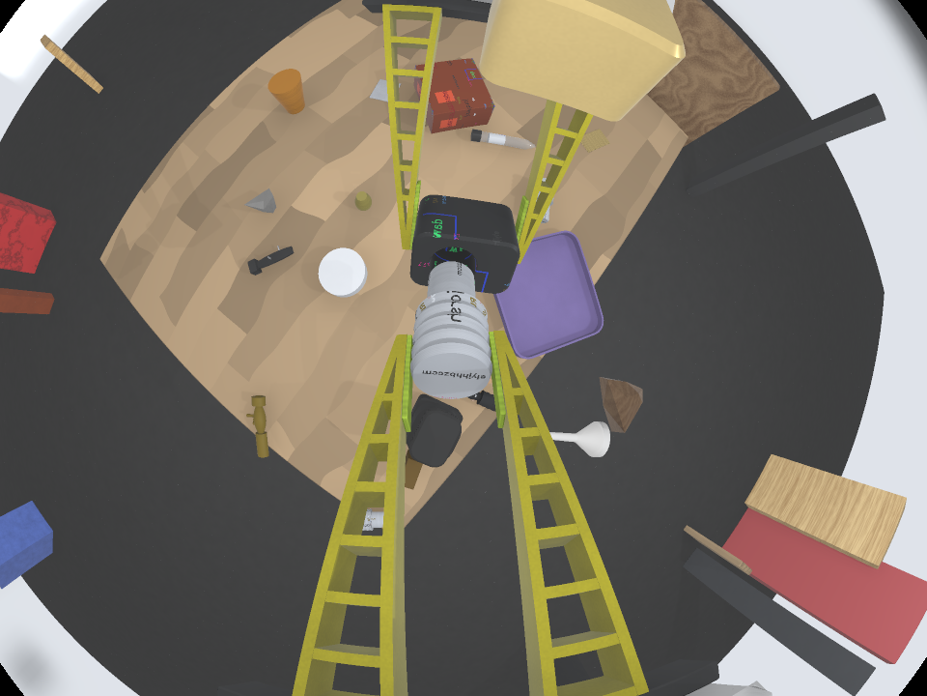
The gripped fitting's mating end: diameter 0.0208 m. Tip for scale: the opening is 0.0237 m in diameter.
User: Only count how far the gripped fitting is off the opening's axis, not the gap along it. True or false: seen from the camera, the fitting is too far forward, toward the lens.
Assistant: True
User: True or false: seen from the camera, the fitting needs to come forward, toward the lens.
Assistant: False
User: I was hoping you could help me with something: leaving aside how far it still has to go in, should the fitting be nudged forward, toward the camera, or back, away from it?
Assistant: back
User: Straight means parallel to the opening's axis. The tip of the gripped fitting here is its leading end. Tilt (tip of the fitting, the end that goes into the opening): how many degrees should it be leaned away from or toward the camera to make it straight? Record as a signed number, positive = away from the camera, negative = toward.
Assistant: -6°
